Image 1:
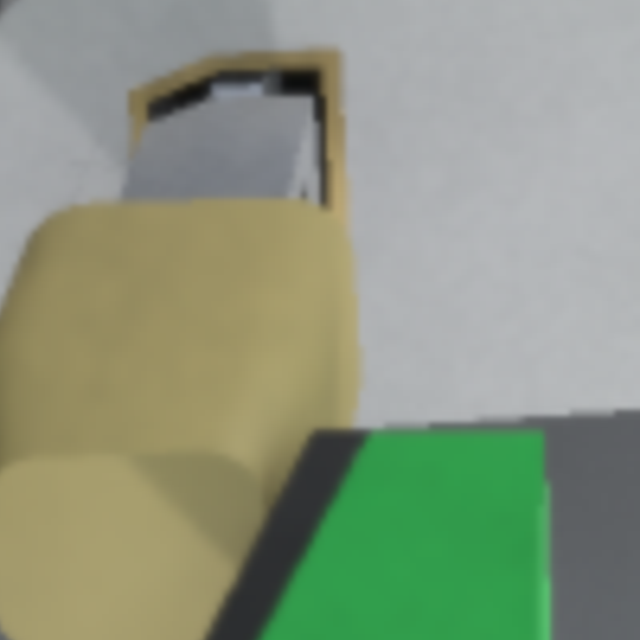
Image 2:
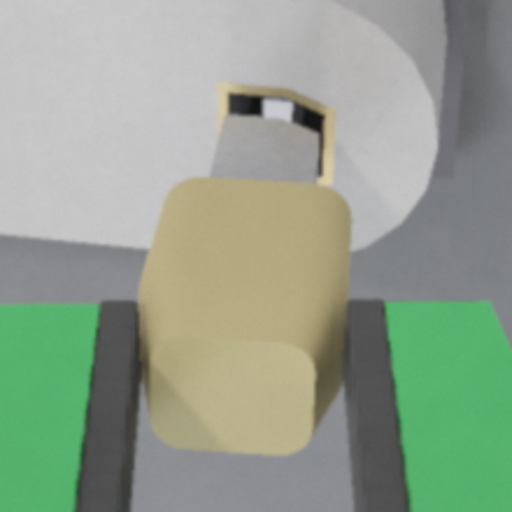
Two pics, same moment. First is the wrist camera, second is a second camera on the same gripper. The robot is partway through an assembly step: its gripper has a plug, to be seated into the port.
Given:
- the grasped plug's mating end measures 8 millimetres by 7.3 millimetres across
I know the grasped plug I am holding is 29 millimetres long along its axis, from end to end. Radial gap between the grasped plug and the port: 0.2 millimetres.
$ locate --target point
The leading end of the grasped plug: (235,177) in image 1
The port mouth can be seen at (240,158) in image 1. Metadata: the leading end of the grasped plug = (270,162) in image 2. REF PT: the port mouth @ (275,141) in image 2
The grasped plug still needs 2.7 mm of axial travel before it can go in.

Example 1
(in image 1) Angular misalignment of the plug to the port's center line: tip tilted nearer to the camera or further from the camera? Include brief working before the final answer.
Tip at (235,177)
20 mm back along its center line: (166,419)
If it were straight, that would be at (197,369)
The difference has a component of 55.6 px further from the camera
At about 24.42 px/mm, that's 55.6 / 24.42 = 2.3 mm
Its tail end leans asin(2.3 / 20) = 7° that way, so its tip points nearer to the camera
Answer: Nearer

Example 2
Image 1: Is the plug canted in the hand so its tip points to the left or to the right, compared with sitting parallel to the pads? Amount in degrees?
Left, 6 deg

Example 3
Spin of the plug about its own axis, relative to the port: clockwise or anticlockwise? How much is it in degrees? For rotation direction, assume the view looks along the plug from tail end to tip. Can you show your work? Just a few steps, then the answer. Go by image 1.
Across its tip, its midline runs from (150,180) to (319,174)
Matched to the port, that would run from (150,180) to (319,174)
So it's rolled about 0°
Answer: 0 deg

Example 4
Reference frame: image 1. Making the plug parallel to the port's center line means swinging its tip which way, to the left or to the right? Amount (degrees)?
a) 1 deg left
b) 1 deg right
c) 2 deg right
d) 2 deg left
d

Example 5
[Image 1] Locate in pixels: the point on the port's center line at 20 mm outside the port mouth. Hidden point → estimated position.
(204,343)

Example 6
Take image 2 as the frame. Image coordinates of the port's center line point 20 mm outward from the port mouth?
(232,304)

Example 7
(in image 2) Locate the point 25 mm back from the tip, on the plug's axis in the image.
(238,356)

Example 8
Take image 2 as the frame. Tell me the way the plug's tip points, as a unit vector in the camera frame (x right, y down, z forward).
[0.06, -0.41, 0.91]

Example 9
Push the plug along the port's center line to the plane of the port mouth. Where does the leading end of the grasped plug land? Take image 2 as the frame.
(275,143)

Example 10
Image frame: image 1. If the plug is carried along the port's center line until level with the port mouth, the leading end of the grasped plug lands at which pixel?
(239,155)
